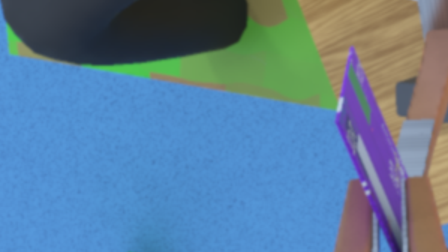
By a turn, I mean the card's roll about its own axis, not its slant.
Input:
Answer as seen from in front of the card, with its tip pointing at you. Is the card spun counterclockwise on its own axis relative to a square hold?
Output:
No
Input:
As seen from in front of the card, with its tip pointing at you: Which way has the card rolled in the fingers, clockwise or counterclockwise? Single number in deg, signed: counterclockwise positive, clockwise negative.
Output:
-20
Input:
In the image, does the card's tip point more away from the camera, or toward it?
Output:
Away
